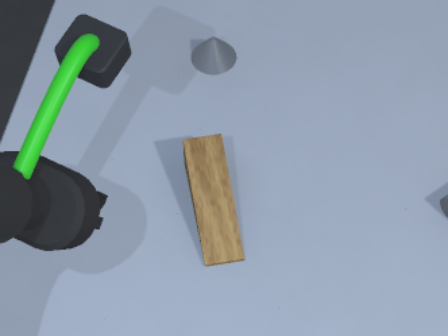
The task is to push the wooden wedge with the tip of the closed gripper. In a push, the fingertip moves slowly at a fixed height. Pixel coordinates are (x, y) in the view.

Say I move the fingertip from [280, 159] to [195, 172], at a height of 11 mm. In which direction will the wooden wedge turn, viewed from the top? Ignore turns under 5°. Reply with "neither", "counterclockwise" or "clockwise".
counterclockwise
